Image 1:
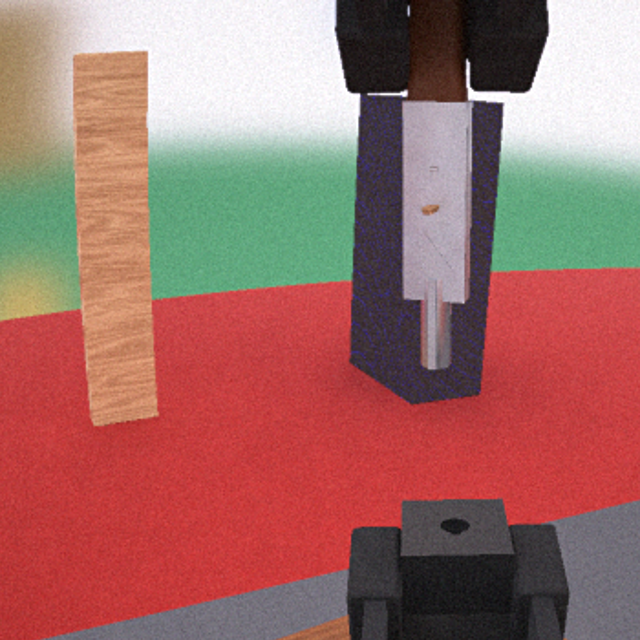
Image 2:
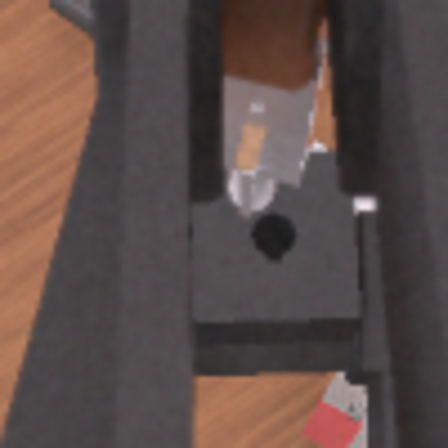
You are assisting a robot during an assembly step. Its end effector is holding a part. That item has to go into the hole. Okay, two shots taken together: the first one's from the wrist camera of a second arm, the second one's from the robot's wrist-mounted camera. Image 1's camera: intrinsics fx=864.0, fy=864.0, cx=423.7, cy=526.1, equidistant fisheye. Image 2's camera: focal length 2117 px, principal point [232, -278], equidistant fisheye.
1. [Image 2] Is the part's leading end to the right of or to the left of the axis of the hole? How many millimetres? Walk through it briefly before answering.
Leading end at [251, 189], hole at [274, 234]
Gap along the axis ≈ 26.0 mm
Pushed straight in, it lands at [247, 271]
Its miss has a component of 24.3 px to the left
Scale that way ≈ 10.49 px/mm
Offset = 24.3 / 10.49 = 2.3 mm
Answer: Left, 2.3 mm
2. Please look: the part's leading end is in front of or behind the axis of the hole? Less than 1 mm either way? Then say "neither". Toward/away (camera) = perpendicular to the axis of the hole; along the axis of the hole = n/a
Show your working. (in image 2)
Image 2: leading end at [251, 189], hole at [274, 234]
Image 1: leading end at [435, 364], hole at [454, 525]
Let g be the gap along the axis, d the offset away from image 2's camera, and s the offset to the right in image 2
s ≈ -2.3 mm
In image 2 it looks 3.6 mm out along the axis: 0.28 g + 0.96 d + 0.02 s = 3.6
In image 1 it looks 21.0 mm out along the axis: 0.88 g + 0.48 d - 0.03 s = 21.0
Solving: g = 25.8 mm, d = -3.7 mm
Answer: In front
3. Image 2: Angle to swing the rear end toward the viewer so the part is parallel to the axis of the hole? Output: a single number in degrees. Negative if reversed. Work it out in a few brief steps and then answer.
Leading end at [251, 189]
30 mm back along its center line: [265, 67]
If it were straight, that would be at [259, 61]
The difference has a component of 5.7 px toward the viewer
At about 13.17 px/mm, that's 5.7 / 13.17 = 0.4 mm
Its rear end leans asin(0.4 / 30) = 1° that way, so its leading end points away from the viewer
Answer: -1
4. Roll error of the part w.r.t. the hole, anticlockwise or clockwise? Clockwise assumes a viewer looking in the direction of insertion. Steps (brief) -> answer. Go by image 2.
Across its leading end, its midline runs from [230, 184] to [273, 194]
Matched to the hole, that would run from [229, 189] to [274, 188]
So it's rolled about 16° clockwise
Answer: Clockwise
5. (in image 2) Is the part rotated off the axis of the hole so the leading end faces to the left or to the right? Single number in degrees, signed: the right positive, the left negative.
-1
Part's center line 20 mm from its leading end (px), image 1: [437, 213]
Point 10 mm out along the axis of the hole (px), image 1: [455, 463]
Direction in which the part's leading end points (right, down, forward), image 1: [0.00, 0.87, 0.49]
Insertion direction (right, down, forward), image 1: [0.01, 0.88, 0.48]
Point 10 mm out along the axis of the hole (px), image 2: [277, 204]
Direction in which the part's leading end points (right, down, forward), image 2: [-0.02, 0.49, 0.87]
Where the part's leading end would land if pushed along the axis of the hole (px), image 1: [437, 537]
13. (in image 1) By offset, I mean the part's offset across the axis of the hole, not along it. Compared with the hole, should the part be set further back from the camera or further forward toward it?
Further back
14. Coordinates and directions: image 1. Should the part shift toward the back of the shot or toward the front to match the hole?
Toward the back
